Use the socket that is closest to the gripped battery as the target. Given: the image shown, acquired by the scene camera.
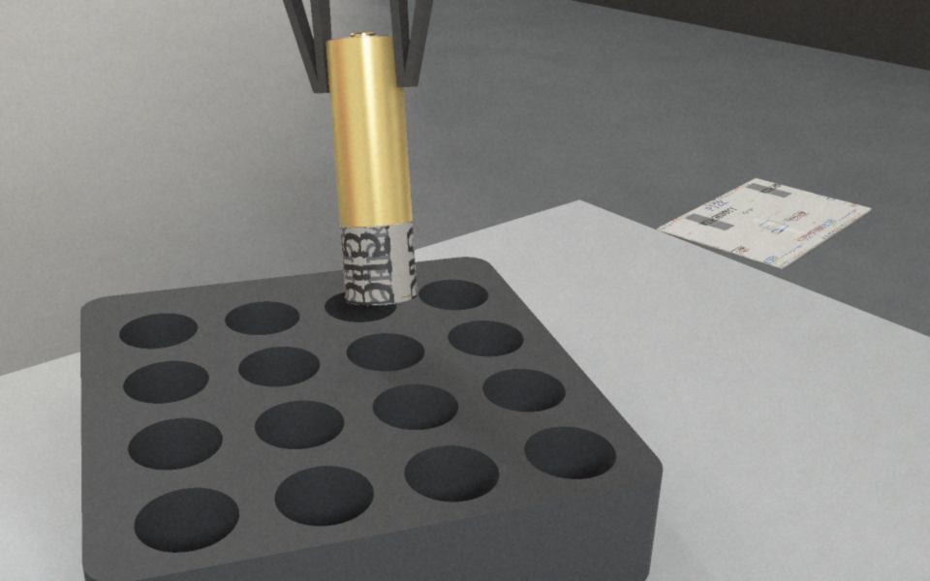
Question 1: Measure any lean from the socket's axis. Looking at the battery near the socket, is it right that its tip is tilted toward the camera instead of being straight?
Yes

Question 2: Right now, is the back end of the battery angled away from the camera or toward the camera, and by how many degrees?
Away from the camera, 17 degrees

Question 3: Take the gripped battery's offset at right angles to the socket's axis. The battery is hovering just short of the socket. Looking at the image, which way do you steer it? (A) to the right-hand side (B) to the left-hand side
A

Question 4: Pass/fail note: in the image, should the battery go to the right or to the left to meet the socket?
To the right

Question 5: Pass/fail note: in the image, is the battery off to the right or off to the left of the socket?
Off to the left

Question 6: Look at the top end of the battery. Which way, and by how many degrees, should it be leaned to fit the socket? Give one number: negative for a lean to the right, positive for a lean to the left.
-4°

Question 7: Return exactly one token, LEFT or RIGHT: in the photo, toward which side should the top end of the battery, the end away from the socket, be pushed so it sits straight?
RIGHT

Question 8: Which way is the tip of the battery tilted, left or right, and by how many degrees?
Right, 4 degrees

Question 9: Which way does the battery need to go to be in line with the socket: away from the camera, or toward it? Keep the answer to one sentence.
It needs to go toward the camera.

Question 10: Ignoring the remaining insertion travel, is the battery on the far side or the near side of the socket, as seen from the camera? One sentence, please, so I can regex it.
It is on the far side.
